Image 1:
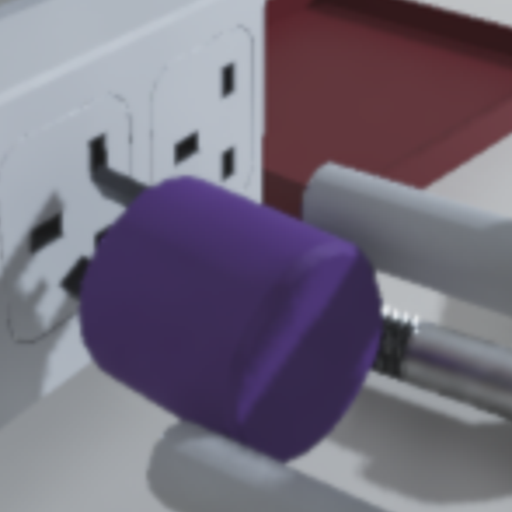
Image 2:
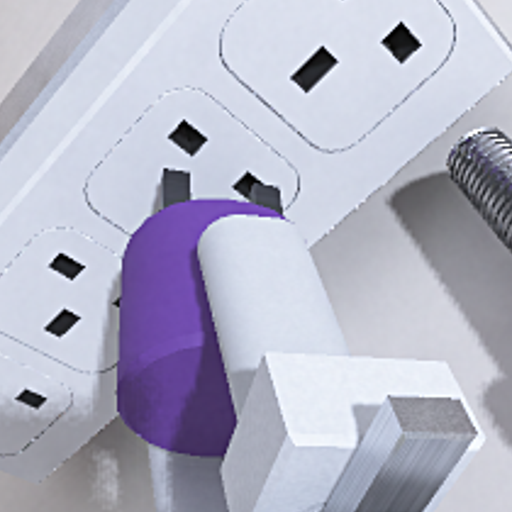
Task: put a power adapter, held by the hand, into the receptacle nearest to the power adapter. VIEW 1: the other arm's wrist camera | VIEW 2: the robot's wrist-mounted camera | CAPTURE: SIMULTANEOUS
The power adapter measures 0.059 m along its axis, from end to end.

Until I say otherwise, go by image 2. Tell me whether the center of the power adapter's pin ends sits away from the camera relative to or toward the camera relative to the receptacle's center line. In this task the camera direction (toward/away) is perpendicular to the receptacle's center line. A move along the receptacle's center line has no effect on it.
Away

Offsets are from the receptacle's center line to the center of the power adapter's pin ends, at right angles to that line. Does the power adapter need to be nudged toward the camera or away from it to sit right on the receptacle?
Toward it

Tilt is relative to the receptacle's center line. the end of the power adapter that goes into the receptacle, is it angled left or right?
right

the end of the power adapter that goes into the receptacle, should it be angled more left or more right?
left

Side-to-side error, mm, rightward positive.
2.5 mm

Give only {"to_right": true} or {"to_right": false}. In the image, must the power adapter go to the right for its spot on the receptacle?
{"to_right": false}

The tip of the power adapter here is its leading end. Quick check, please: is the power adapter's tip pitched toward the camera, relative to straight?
Yes

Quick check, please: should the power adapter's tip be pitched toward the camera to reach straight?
No

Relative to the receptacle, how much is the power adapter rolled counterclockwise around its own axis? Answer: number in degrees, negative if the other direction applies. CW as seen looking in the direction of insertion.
31

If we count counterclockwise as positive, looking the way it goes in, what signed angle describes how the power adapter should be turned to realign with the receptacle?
-31°

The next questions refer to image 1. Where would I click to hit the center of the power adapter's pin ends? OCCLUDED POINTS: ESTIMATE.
(95, 245)

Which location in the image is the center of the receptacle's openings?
(71, 218)

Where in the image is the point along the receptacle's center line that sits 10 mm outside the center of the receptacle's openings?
(108, 232)

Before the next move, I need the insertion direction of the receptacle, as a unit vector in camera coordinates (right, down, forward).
[-0.83, -0.27, 0.50]

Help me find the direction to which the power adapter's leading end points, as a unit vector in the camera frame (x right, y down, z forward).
[-0.73, -0.32, 0.60]

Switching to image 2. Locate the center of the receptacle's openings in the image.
(194, 190)

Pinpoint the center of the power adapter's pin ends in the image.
(210, 213)

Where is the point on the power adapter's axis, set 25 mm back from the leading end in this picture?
(215, 285)

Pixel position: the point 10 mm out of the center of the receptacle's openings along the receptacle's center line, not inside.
(200, 213)

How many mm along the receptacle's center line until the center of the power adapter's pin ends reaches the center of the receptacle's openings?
6.2 mm

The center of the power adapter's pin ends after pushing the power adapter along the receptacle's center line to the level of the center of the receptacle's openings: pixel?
(207, 199)

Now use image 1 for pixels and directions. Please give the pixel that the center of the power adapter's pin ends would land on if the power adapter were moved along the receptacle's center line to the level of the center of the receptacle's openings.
(72, 237)
